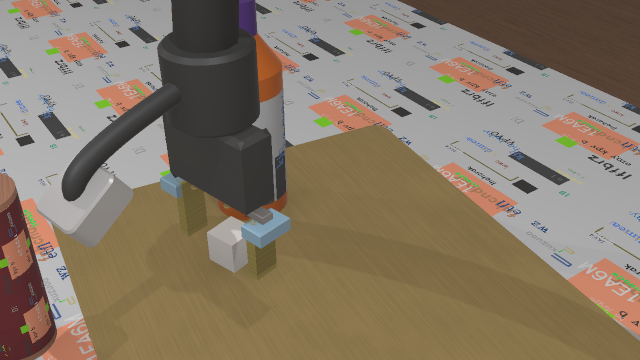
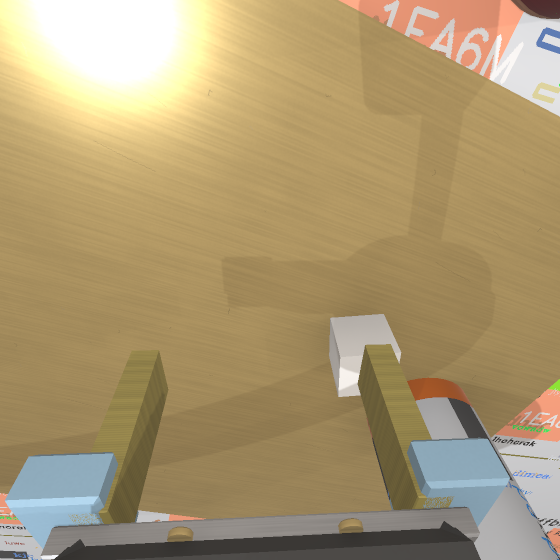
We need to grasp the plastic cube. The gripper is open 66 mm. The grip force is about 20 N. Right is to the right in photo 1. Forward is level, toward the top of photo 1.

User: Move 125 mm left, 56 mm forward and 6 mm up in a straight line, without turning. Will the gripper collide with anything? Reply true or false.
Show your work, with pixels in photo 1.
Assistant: Path of the gripper's tip: [227, 249] to [76, 200]
Height above the table: 65 mm to 71 mm
Nothing is in the way.
Answer: false
